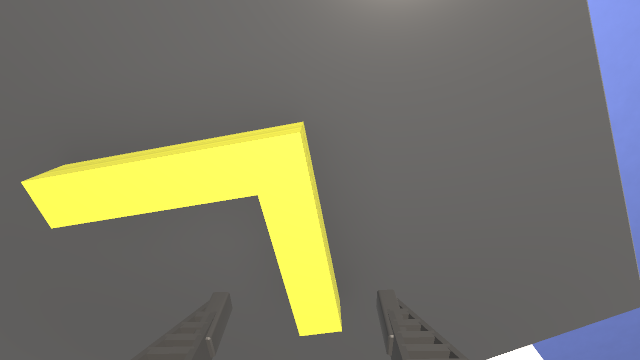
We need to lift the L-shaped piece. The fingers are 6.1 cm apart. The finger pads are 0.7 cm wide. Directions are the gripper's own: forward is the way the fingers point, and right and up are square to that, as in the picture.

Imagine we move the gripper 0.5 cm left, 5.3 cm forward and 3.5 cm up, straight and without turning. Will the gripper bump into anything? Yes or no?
Yes

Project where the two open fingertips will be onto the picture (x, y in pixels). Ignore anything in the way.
[242, 175] and [353, 172]

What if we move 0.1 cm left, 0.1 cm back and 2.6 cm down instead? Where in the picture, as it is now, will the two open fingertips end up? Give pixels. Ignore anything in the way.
[237, 346] and [371, 344]

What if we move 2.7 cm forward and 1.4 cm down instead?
[250, 278] and [365, 277]

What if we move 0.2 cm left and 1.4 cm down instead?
[232, 324] and [370, 322]

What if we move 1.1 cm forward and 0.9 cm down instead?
[241, 296] and [371, 295]

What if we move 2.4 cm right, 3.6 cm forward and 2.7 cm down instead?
[299, 285] and [405, 283]

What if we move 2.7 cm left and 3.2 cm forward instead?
[198, 252] and [313, 250]

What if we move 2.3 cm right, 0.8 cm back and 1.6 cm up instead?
[279, 284] and [445, 281]

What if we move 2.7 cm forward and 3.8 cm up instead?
[236, 191] and [370, 188]
